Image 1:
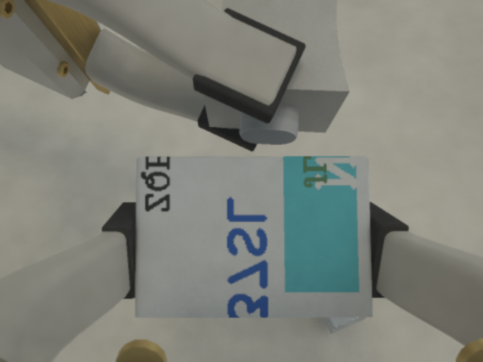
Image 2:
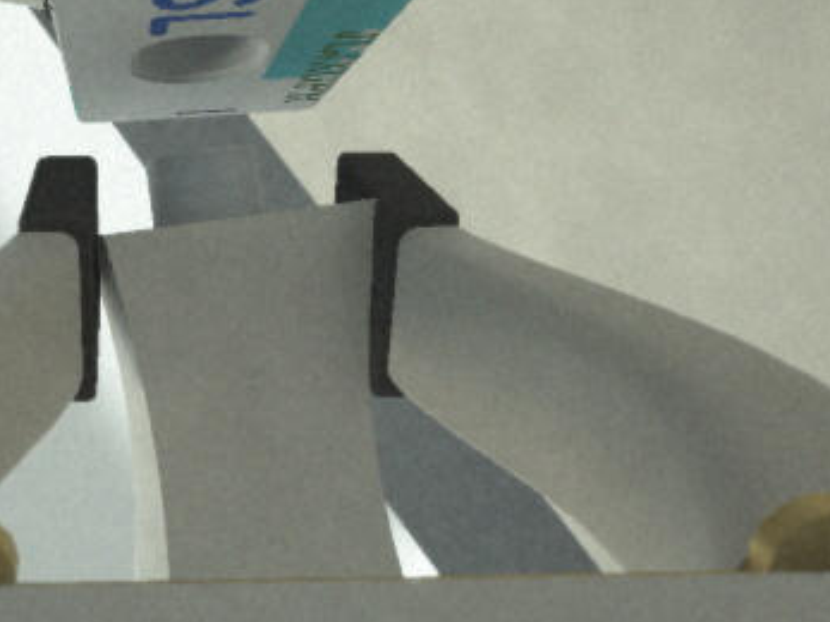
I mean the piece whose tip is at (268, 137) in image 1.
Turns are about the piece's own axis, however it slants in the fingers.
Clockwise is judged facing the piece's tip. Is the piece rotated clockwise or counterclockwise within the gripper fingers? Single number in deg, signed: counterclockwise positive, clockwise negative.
6
